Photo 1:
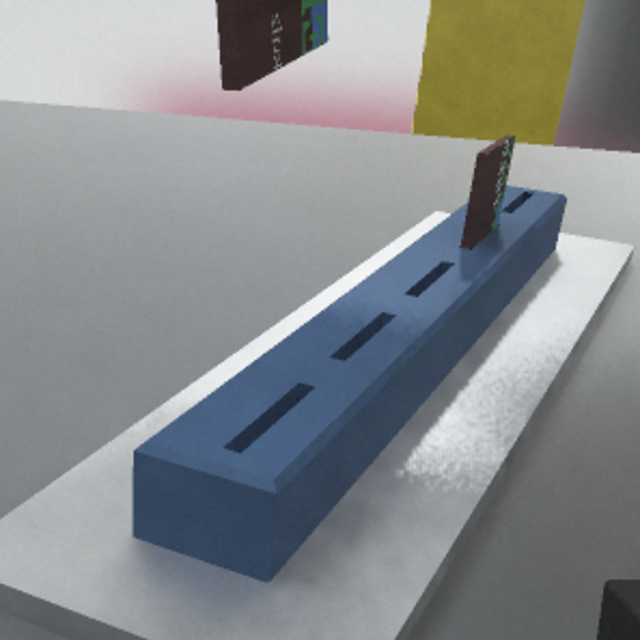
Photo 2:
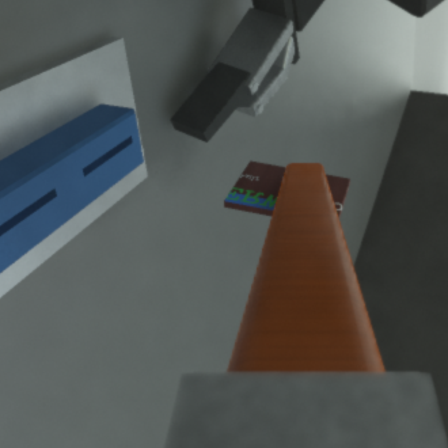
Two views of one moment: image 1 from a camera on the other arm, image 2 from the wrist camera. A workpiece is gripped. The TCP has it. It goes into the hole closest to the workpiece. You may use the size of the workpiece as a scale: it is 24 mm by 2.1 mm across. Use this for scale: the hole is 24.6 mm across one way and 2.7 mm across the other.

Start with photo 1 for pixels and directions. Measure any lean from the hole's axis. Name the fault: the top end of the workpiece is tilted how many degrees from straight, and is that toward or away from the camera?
5 degrees toward the camera
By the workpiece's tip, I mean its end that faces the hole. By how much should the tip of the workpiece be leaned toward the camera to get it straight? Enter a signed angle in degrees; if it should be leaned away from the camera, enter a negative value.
5°
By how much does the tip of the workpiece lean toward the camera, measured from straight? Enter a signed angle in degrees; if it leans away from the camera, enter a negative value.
-5°
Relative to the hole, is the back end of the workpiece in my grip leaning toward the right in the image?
No
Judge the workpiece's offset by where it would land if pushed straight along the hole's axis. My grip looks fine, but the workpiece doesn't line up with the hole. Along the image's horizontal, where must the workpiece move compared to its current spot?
To the right of it.
